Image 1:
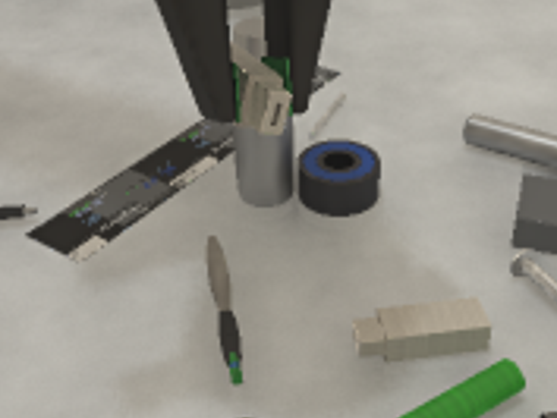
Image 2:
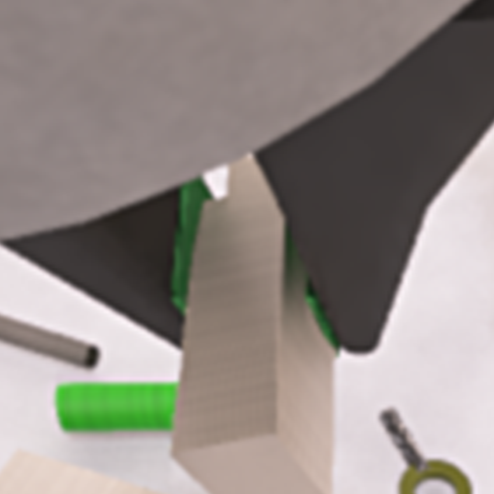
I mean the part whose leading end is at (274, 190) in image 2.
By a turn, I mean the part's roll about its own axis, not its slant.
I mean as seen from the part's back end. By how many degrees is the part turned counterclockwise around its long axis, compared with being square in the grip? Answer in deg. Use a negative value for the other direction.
13
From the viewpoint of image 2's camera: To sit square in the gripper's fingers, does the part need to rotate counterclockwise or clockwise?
clockwise
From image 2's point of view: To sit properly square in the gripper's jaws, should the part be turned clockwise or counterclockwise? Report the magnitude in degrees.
clockwise, 13°
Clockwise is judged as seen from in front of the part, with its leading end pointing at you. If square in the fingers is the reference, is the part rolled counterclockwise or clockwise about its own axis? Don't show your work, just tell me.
clockwise
